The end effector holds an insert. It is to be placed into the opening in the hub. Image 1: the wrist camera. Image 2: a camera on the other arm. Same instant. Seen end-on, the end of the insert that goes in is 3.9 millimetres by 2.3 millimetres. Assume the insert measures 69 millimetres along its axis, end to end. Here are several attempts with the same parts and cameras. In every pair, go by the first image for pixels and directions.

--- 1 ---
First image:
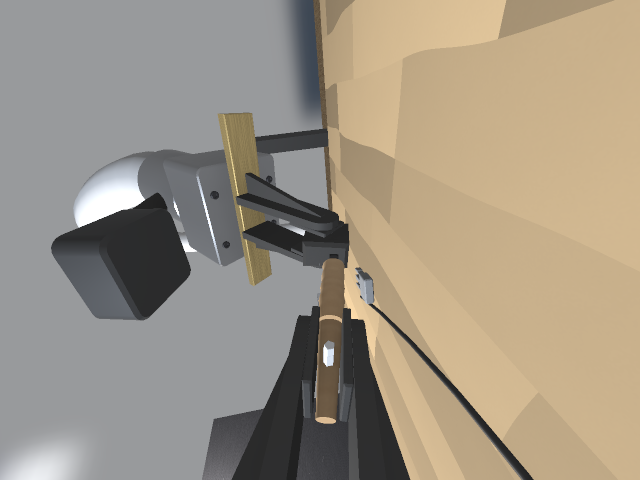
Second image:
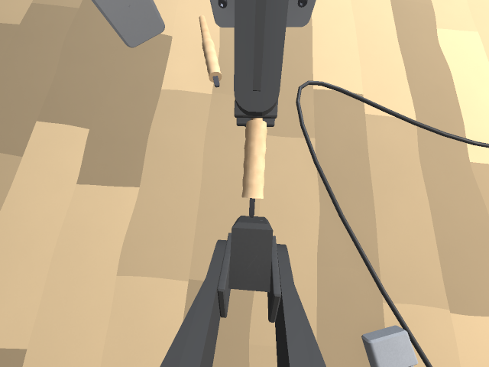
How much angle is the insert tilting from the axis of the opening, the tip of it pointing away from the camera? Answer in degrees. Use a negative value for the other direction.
0

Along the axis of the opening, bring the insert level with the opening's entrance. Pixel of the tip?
(334, 256)

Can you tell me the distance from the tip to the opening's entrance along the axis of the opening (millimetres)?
0.2

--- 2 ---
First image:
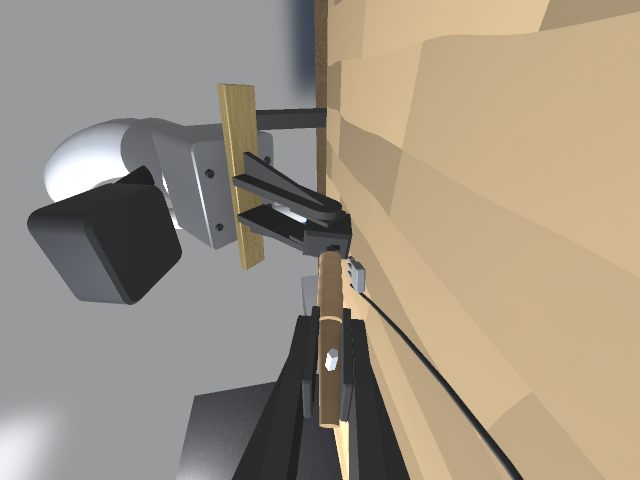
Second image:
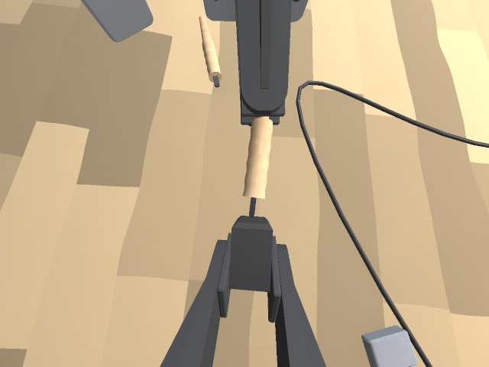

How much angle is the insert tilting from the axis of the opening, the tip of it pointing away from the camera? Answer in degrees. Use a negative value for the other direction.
-4

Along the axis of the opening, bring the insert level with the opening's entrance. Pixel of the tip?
(330, 246)

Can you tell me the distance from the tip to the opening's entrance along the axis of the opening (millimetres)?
0.5

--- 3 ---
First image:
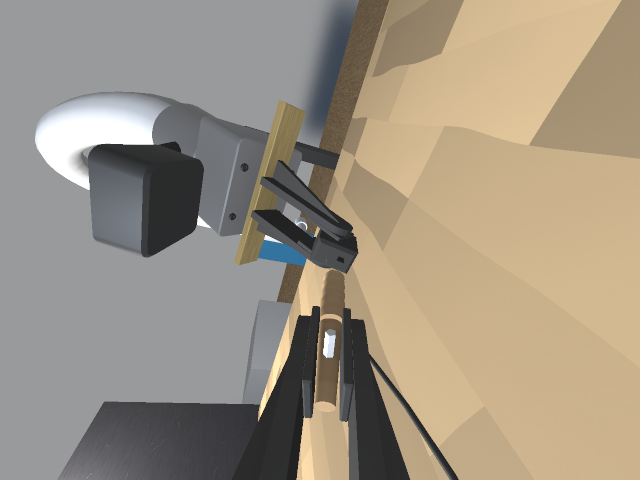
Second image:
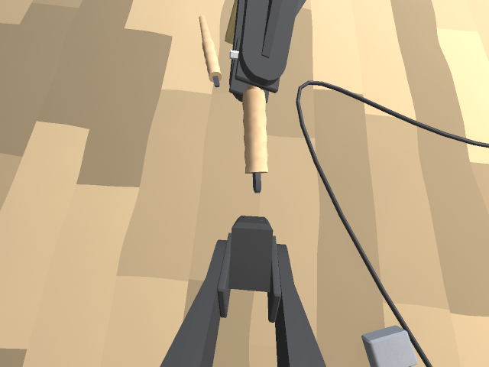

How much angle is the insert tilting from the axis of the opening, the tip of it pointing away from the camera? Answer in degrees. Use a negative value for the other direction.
6

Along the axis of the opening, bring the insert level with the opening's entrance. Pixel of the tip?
(335, 260)

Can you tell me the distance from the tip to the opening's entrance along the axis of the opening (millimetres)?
10.9

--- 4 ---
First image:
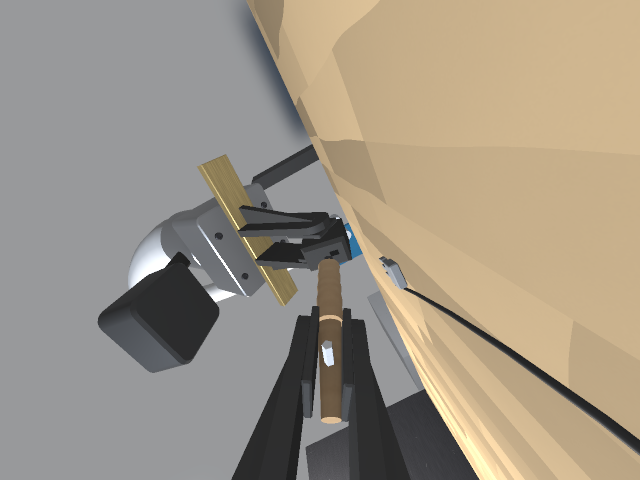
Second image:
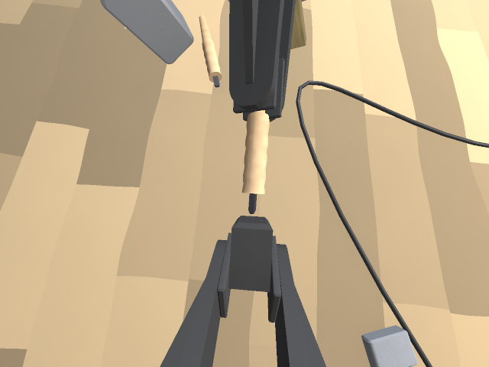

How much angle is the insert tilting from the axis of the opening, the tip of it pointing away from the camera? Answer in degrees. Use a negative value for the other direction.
-1

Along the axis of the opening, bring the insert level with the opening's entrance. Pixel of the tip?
(328, 254)

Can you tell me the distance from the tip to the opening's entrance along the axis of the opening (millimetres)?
2.1

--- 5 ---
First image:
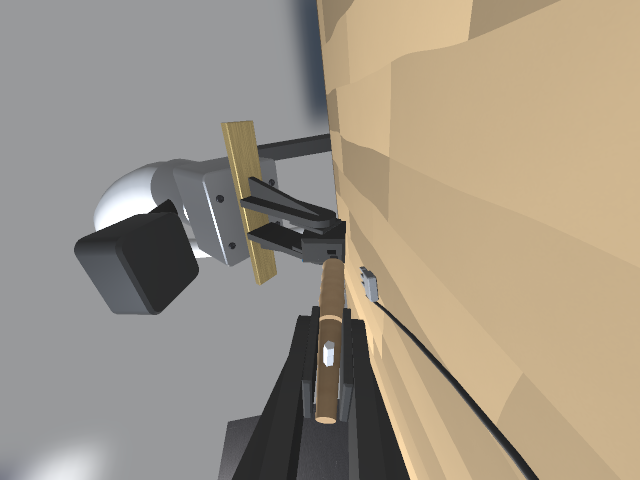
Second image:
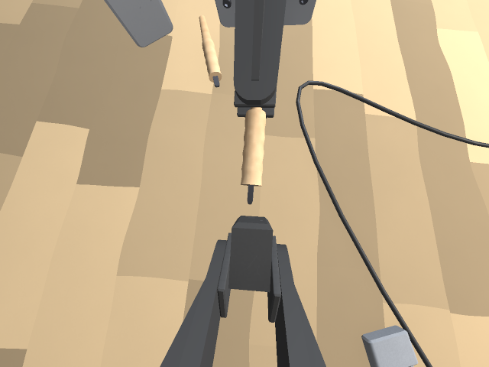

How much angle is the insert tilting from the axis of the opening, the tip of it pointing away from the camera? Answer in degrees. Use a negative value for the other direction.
-1

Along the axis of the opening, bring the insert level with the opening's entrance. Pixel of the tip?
(334, 250)

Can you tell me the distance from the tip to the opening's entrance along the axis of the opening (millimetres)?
5.7

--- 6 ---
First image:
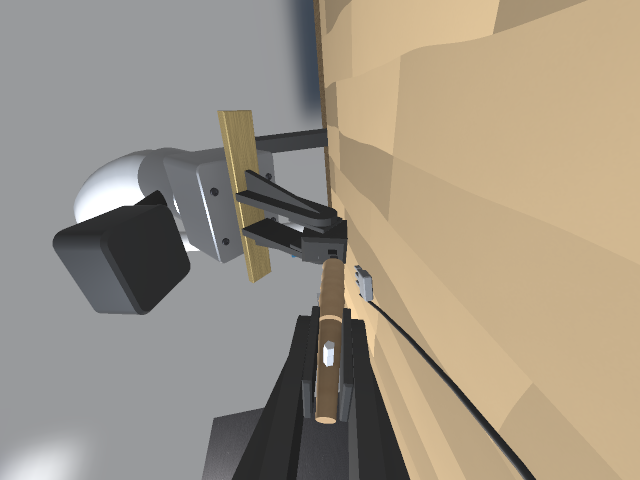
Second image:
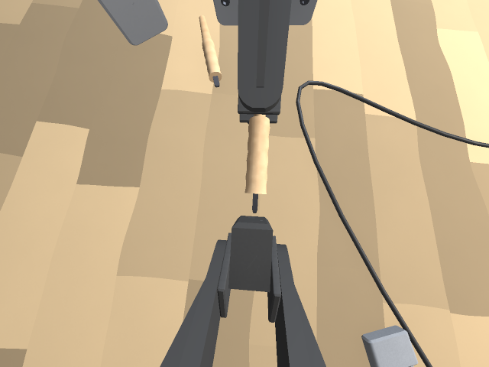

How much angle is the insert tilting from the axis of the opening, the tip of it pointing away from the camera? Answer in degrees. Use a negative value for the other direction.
0

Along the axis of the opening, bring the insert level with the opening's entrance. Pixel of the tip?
(334, 254)

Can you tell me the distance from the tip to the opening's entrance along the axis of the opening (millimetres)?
2.1
